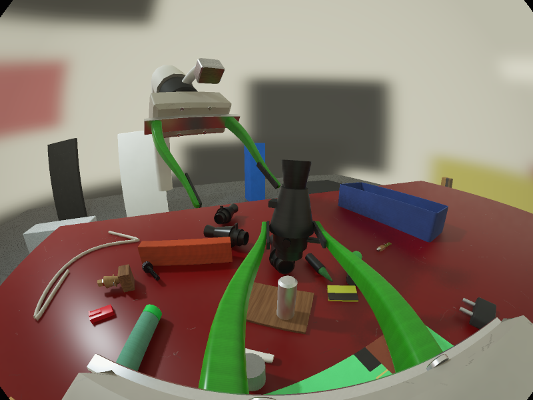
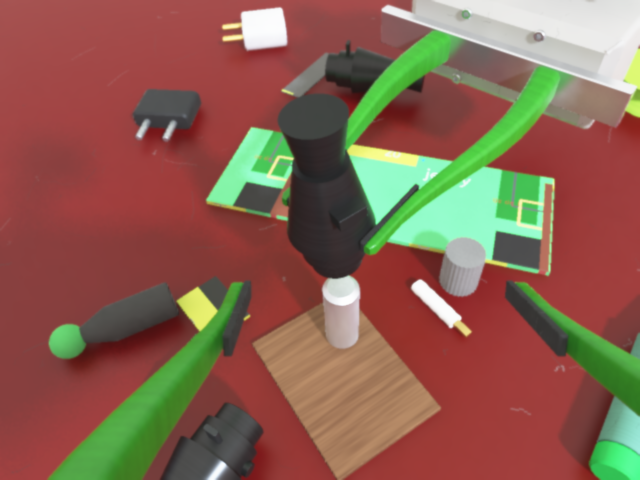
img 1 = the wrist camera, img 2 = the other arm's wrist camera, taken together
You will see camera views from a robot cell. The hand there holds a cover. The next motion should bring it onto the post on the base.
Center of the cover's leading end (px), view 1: (288, 254)
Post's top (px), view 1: (287, 280)
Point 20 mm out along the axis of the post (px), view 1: (289, 258)
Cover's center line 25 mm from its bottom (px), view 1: (291, 223)
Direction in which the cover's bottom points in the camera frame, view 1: [-0.05, 0.97, 0.22]
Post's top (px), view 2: (340, 286)
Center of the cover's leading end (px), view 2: (336, 257)
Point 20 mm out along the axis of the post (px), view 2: (340, 257)
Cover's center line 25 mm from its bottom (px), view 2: (329, 215)
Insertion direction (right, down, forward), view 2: [0.05, 0.65, 0.76]
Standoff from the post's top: 2.22 cm
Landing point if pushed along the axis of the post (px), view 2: (337, 289)
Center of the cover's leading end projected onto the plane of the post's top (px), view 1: (287, 278)
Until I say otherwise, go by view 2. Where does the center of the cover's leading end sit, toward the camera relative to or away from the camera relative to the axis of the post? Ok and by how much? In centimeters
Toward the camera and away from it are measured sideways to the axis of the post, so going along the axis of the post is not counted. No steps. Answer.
0.17 cm toward
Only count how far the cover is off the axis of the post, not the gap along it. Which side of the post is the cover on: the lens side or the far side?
the lens side
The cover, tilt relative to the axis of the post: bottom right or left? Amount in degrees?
4° right
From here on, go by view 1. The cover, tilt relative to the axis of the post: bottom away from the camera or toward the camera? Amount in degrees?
4° toward
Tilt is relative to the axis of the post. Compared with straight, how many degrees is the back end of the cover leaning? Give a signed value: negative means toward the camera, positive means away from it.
+4°
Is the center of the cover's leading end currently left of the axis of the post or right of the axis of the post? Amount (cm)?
0.03 cm left
